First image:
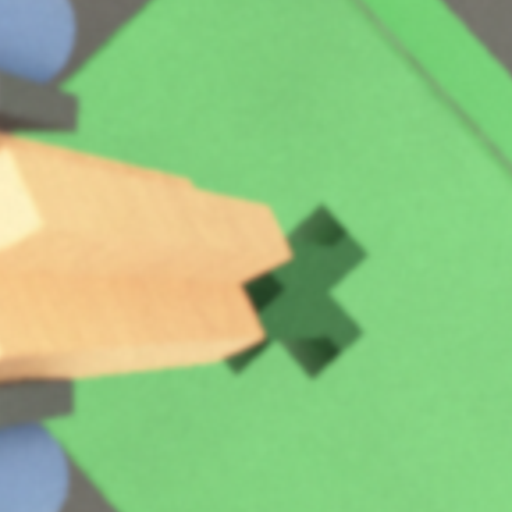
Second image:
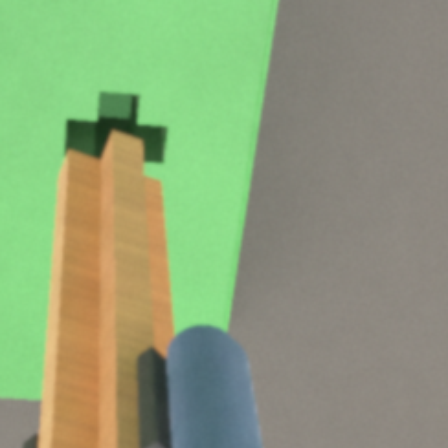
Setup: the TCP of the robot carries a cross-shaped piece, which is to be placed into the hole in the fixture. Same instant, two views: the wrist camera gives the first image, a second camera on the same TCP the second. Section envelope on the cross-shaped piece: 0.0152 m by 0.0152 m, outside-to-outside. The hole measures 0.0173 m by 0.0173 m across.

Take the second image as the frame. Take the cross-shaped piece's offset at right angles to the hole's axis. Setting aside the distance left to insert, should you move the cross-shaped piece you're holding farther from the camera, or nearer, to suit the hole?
Farther
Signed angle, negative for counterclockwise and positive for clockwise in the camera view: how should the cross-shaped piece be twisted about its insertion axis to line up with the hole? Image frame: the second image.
-16°
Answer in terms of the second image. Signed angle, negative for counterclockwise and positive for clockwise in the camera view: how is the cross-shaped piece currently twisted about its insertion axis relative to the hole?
16°
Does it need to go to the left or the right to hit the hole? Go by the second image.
right
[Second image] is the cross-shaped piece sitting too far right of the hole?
no
